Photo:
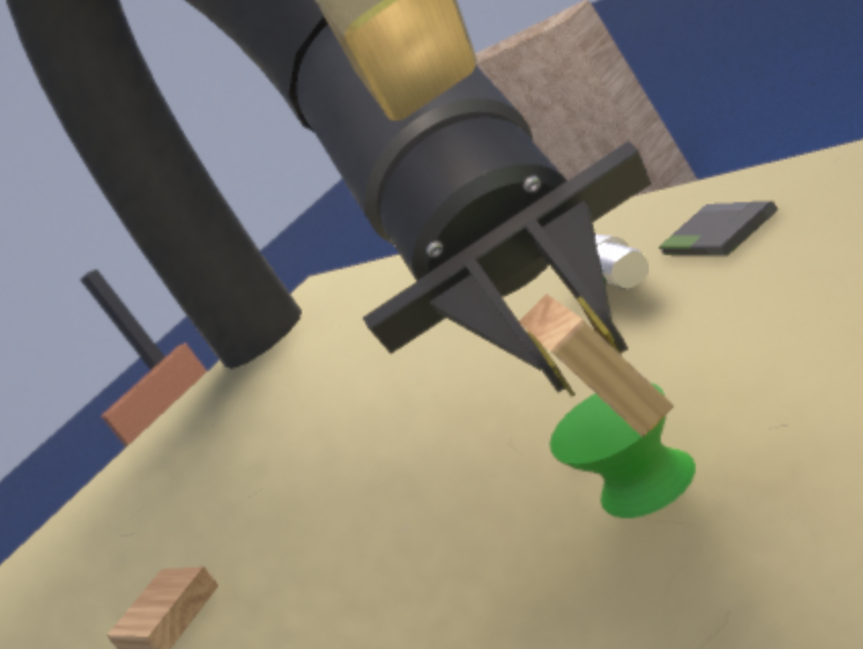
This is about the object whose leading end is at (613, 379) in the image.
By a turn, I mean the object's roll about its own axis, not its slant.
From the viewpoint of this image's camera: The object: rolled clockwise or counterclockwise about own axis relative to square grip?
counterclockwise
